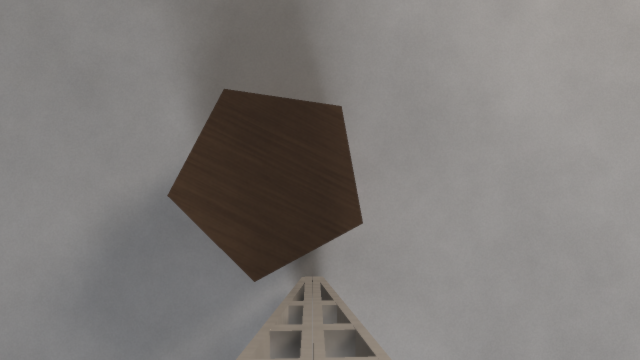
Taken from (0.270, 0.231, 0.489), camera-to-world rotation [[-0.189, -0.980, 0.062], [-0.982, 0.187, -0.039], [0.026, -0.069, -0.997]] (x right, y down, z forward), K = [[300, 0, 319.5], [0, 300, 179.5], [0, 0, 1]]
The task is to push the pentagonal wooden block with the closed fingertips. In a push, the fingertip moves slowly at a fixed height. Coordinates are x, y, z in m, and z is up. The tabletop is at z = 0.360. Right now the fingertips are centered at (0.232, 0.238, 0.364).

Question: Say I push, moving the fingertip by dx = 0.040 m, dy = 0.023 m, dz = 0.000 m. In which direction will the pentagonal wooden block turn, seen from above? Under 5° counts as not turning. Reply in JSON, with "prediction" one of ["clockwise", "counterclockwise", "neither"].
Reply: {"prediction": "clockwise"}

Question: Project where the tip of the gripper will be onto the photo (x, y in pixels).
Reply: (239, 211)

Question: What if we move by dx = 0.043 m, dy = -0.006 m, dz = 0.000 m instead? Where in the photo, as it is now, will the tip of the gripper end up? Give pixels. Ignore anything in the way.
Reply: (307, 190)

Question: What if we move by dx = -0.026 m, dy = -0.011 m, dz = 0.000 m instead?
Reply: (350, 355)
